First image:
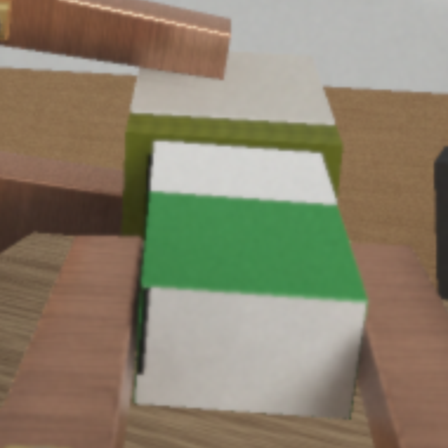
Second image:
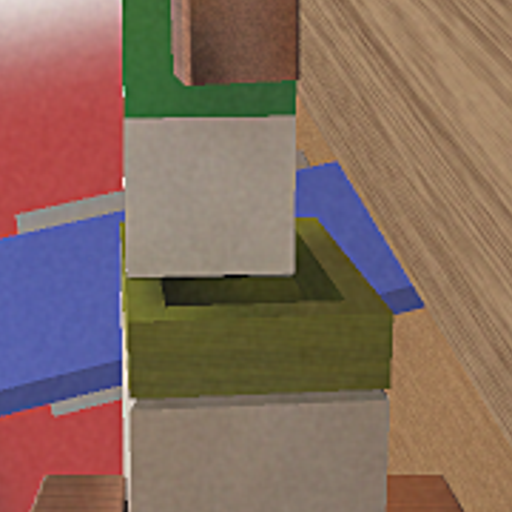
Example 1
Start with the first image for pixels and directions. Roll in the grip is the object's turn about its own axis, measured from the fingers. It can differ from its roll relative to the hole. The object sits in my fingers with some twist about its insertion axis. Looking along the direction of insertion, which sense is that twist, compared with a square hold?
Clockwise

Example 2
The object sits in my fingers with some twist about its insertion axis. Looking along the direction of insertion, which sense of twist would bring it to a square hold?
Counterclockwise

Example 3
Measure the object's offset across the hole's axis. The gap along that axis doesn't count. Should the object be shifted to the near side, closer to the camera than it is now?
No

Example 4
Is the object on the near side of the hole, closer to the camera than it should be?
Yes

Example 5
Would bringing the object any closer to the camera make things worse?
Yes

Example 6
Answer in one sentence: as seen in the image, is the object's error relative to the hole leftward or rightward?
Its error is rightward.

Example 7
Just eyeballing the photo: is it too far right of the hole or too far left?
It's too far right.
